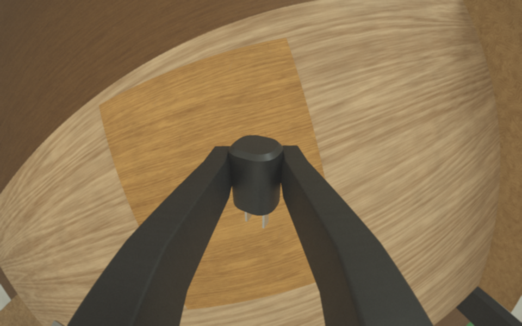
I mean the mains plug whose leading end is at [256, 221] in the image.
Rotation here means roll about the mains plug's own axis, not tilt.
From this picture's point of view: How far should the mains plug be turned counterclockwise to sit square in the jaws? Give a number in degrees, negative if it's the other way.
+27

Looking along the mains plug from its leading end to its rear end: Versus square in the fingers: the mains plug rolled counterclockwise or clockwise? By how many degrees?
counterclockwise, 27°

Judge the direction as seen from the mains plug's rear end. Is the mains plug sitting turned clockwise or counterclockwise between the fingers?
clockwise

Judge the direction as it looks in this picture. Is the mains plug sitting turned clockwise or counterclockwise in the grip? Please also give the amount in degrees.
clockwise, 27°
